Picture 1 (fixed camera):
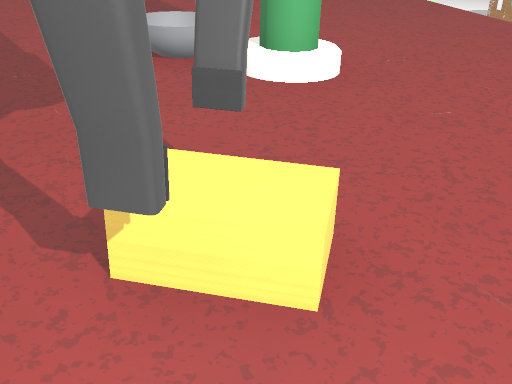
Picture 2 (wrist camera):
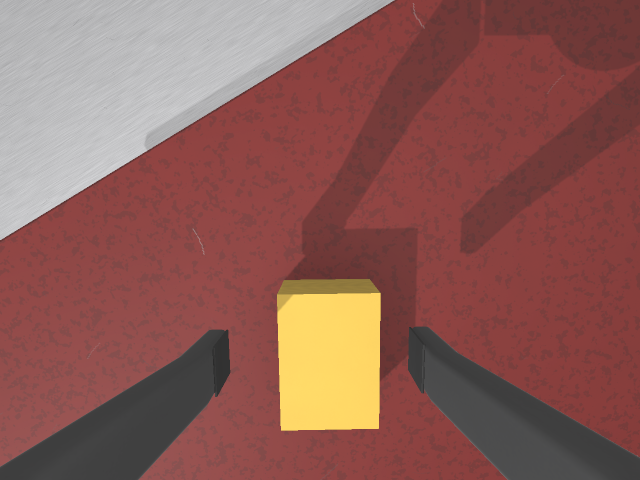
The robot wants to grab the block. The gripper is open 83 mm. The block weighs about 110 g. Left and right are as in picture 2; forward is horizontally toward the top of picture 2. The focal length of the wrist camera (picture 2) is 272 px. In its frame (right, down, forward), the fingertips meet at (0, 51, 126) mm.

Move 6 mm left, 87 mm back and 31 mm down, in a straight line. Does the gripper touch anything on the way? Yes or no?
No

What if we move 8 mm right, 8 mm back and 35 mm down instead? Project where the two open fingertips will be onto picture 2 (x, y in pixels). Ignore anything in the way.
(262, 333) and (402, 331)

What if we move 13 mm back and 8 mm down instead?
(235, 367) and (402, 364)

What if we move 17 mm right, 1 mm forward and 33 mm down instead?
(276, 321) and (418, 319)

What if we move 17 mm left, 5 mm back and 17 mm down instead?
(208, 345) and (366, 342)

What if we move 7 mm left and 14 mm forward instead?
(213, 321) and (394, 319)

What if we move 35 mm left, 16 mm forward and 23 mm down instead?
(176, 301) and (330, 299)
